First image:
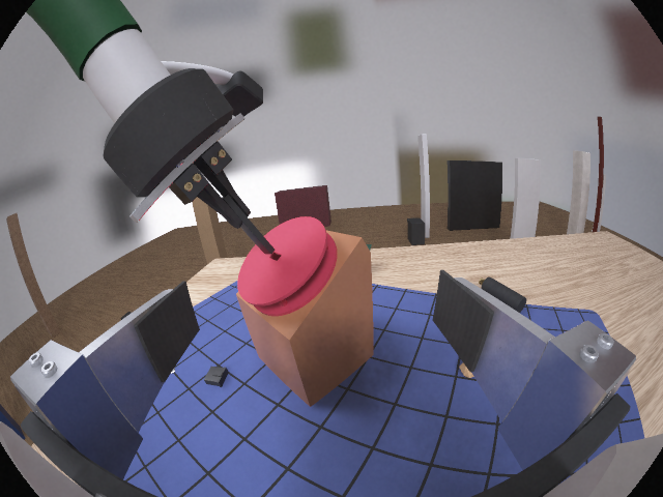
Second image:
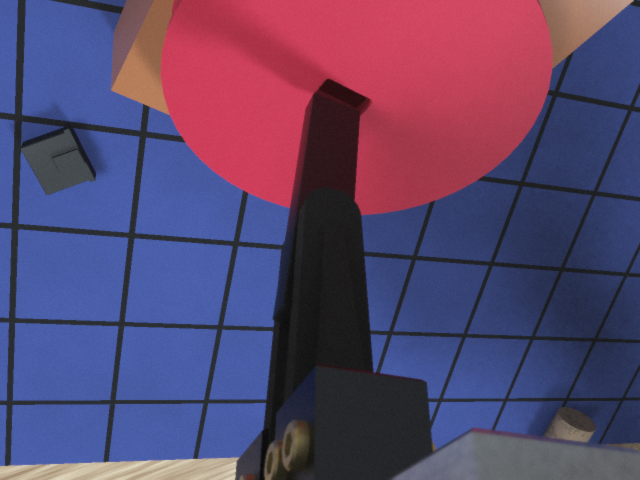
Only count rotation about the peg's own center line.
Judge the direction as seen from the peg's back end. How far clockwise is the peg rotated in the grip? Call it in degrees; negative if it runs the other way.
5
